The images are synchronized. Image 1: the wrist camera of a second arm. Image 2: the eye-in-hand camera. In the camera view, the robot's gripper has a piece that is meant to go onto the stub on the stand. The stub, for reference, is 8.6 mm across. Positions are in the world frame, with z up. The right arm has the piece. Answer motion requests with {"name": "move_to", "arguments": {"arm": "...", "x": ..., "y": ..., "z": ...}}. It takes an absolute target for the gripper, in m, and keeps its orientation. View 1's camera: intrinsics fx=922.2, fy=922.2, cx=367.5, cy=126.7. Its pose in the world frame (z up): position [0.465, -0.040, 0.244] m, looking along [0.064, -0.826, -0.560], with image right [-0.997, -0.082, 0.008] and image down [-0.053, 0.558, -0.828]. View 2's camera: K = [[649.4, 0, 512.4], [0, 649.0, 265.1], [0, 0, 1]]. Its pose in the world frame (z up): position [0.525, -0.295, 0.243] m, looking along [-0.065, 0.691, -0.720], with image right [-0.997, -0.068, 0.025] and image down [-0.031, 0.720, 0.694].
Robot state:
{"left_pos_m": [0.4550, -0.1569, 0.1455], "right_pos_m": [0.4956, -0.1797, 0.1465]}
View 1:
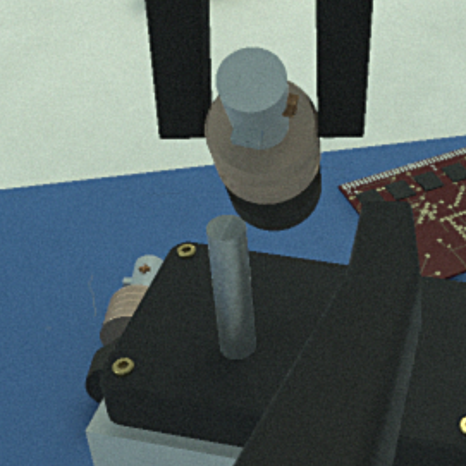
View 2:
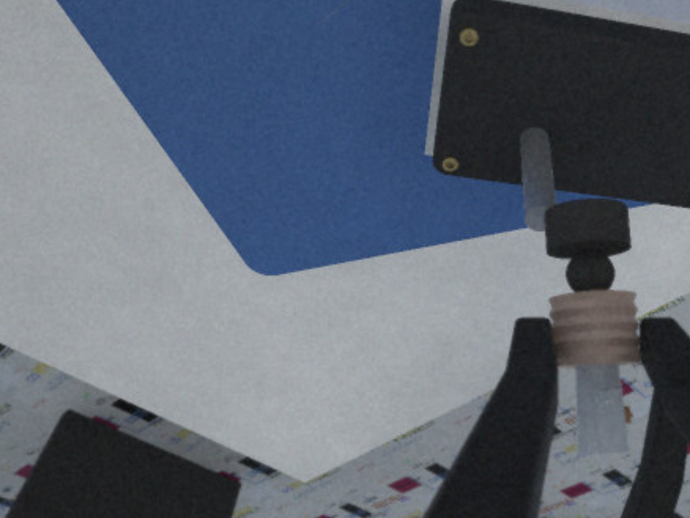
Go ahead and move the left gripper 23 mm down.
{"name": "move_to", "arguments": {"arm": "left", "x": 0.4550, "y": -0.1569, "z": 0.1225}}
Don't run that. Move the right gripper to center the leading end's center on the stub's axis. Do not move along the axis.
{"name": "move_to", "arguments": {"arm": "right", "x": 0.5053, "y": -0.1719, "z": 0.1465}}
